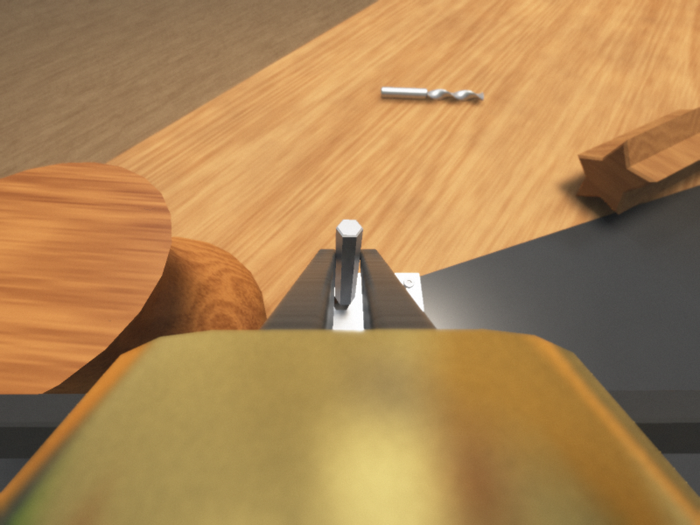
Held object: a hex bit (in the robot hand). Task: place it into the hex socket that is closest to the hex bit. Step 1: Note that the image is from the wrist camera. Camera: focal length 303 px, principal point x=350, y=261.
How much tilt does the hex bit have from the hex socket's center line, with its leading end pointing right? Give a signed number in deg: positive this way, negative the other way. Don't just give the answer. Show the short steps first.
Leading end at x=345, y=297
30 mm back along its center line: x=348, y=253
If it were straight, that would be at x=344, y=262
The difference has a component of 4.0 px right
At about 2.9 px/mm, that's 4.0 / 2.9 = 1.4 mm
Its top leans asin(1.4 / 30) = 3° that way, so its leading end points left
Final answer: -3
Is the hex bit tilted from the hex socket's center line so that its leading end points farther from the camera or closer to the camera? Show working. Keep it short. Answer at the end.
If it were straight, the hex bit would be seen about 24° from end-on
It's seen about 31° from end-on
Its top leans 31 - 24 = 7° farther from the camera, so its leading end points closer to the camera
Final answer: Closer
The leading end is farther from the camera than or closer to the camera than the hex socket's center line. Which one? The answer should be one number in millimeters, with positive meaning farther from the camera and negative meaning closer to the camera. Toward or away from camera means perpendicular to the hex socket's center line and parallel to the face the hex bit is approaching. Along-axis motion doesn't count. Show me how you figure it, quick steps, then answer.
Leading end at x=345, y=297, hex socket at x=341, y=301
Gap along the axis ≈ 9.1 mm
Pushed straight in, it lands at x=345, y=305
Its miss has a component of 4.0 px closer to the camera
Scale that way ≈ 2.05 px/mm
Offset = 4.0 / 2.05 = 2.0 mm
Final answer: -2.0
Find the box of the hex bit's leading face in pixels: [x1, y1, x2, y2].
[336, 291, 353, 304]
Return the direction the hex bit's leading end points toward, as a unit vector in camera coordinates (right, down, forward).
[-0.05, 0.61, 0.79]
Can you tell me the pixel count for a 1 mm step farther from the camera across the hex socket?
2.0
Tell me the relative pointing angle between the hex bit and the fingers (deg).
67°
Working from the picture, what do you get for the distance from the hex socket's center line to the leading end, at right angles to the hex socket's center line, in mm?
2.6 mm
